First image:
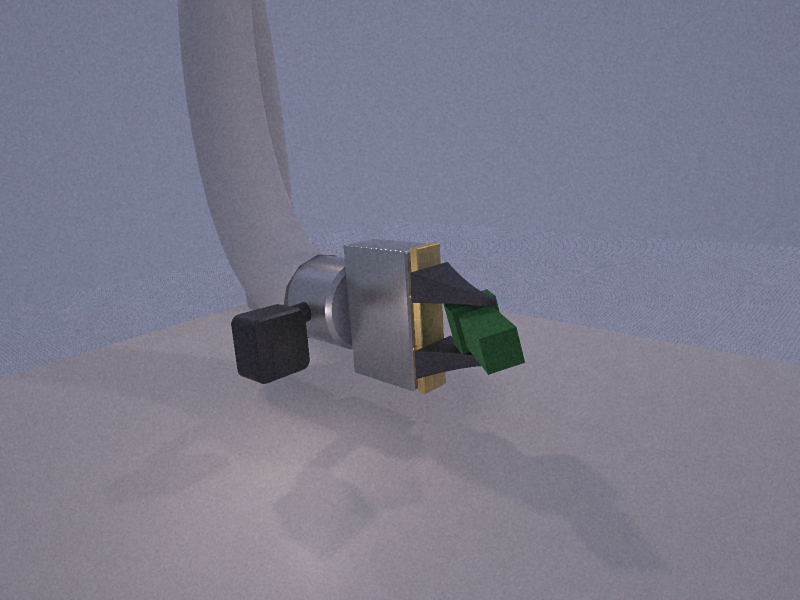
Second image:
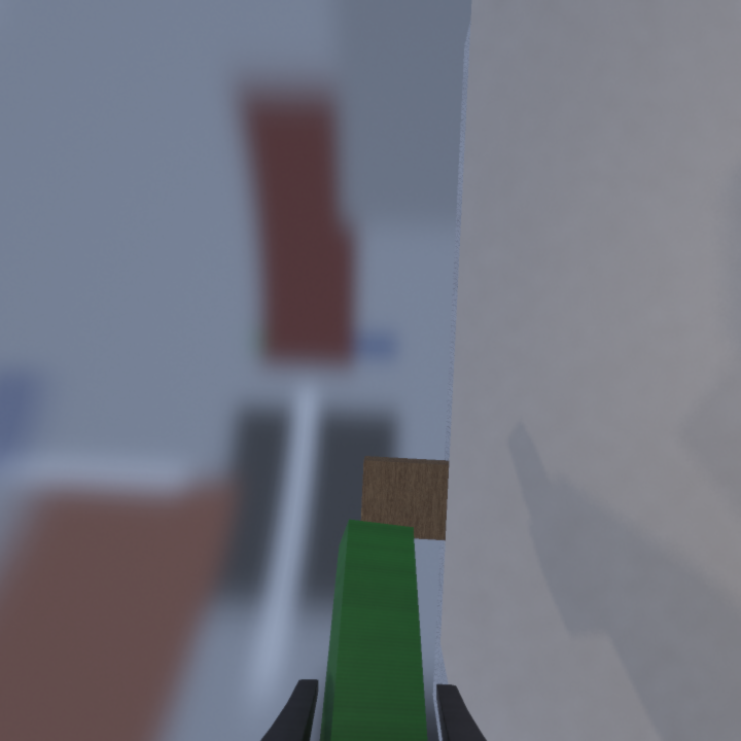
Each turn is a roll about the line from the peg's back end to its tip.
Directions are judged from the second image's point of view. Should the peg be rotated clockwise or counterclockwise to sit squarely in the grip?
Counterclockwise
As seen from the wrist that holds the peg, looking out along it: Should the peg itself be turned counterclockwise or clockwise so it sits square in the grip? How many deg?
13° counterclockwise
